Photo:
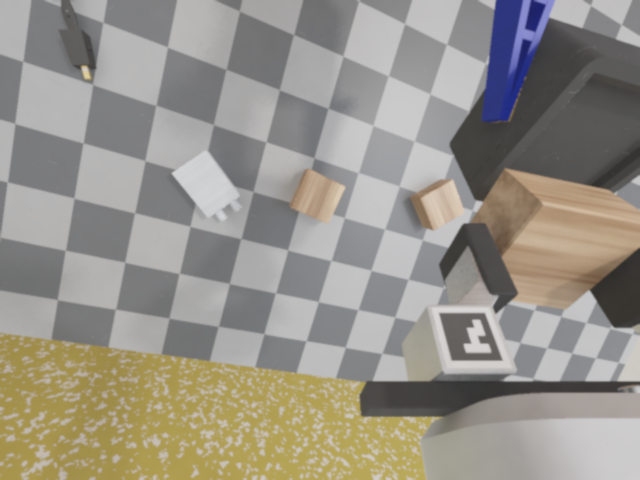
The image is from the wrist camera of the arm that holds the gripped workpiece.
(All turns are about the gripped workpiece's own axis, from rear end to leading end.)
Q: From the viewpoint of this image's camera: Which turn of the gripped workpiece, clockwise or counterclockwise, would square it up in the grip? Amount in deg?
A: counterclockwise, 11.3°

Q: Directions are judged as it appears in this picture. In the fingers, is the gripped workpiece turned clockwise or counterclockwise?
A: clockwise

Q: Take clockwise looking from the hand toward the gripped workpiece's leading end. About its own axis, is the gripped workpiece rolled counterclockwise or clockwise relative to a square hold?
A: clockwise

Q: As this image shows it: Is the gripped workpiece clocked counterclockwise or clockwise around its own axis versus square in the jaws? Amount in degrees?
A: clockwise, 11.3°
